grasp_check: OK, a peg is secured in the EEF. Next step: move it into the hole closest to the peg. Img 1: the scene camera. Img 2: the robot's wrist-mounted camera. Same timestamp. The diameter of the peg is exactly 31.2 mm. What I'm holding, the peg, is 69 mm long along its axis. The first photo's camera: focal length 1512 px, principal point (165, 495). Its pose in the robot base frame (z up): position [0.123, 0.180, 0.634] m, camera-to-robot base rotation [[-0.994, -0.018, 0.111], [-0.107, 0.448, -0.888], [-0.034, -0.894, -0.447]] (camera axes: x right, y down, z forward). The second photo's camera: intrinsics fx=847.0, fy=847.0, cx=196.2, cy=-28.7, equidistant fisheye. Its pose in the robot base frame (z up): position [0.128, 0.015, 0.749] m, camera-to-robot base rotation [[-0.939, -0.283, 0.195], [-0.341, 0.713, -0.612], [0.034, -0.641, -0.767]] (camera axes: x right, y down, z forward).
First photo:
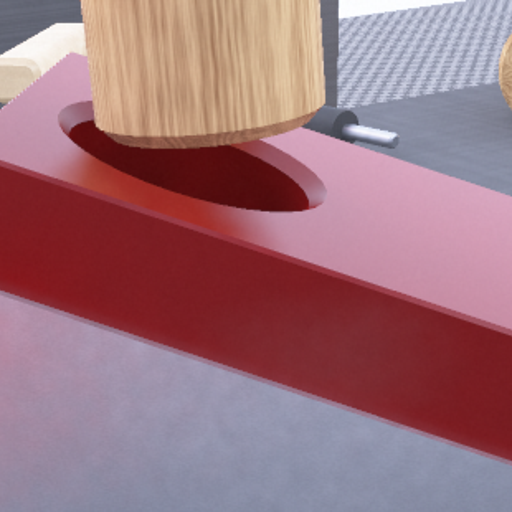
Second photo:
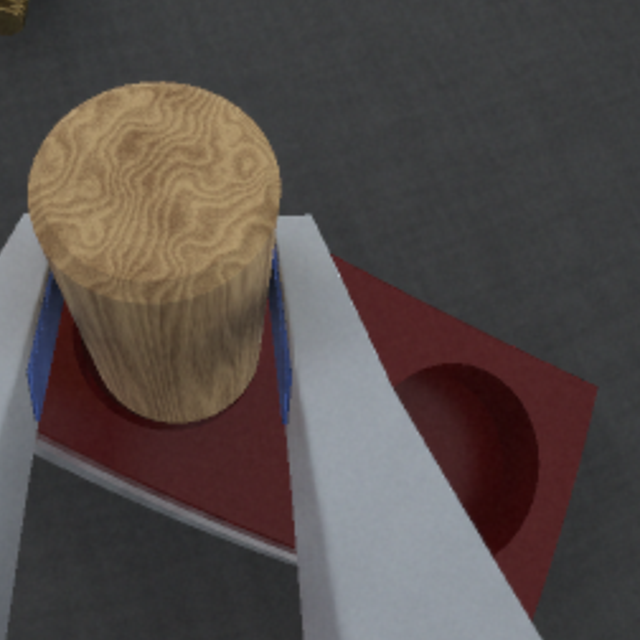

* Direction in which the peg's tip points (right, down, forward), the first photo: [0.10, 0.90, 0.42]
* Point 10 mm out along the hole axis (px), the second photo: (184, 328)
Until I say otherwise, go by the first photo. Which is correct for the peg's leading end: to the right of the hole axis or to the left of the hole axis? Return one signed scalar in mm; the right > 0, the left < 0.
1.2
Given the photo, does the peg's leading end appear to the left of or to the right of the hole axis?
Right
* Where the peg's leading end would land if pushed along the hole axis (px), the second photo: (169, 350)
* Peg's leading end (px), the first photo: (211, 125)
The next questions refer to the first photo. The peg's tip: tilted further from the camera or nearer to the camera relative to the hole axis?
Nearer
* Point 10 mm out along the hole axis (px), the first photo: (214, 83)
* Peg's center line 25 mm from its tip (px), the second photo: (170, 303)
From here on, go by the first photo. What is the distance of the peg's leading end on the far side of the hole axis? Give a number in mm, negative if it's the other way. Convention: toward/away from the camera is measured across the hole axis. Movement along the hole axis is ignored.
-2.8
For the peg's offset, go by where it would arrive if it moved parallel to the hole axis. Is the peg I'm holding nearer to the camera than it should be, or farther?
It's nearer than it should be.
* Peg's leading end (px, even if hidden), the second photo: (177, 347)
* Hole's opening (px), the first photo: (193, 153)
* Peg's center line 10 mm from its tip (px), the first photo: (204, 49)
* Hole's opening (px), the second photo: (169, 335)
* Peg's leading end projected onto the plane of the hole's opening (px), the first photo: (200, 161)
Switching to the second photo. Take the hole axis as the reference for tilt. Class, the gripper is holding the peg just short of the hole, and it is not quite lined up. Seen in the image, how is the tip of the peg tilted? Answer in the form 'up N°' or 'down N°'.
down 17°
